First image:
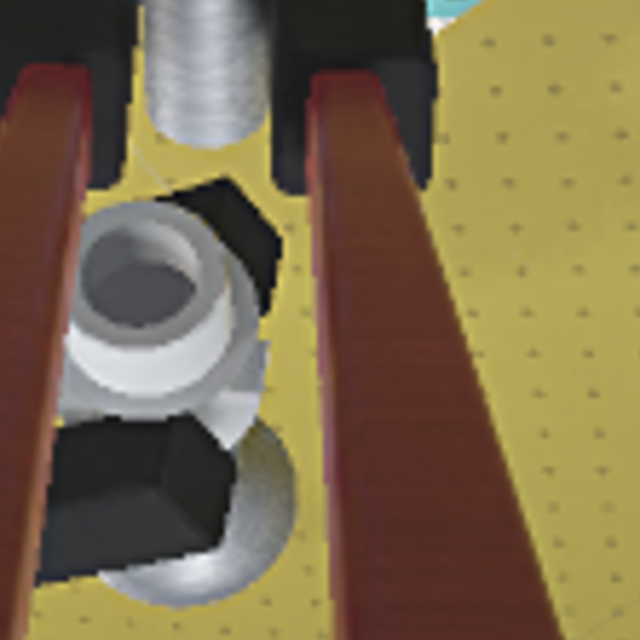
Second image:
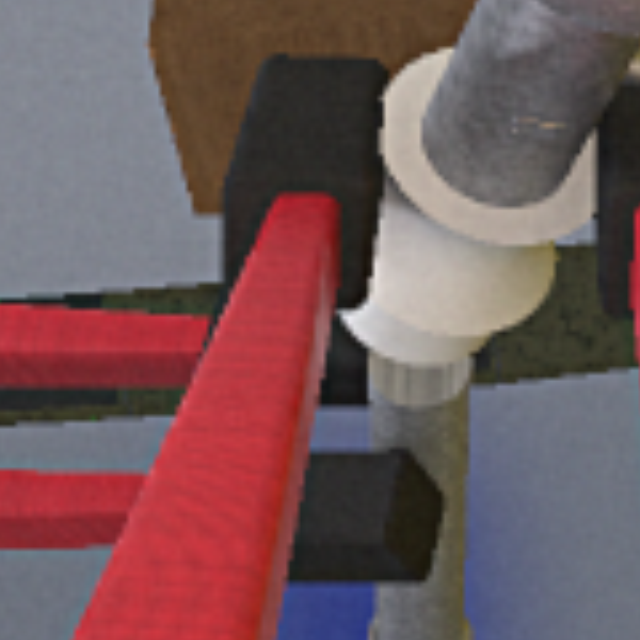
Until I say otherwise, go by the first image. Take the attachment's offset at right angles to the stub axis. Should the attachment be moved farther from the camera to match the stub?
No
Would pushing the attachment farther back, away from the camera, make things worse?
Yes
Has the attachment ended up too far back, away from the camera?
Yes
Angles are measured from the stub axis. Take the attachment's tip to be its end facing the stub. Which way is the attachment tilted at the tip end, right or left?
Left
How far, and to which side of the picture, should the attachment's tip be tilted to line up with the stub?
2.3° to the right
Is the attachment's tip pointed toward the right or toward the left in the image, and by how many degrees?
Toward the left, 2.3°
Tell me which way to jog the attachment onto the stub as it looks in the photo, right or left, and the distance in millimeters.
Right, 5.7 millimeters
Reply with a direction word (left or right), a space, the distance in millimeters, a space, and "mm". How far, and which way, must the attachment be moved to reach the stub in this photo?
right 5.7 mm
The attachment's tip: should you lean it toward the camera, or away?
away
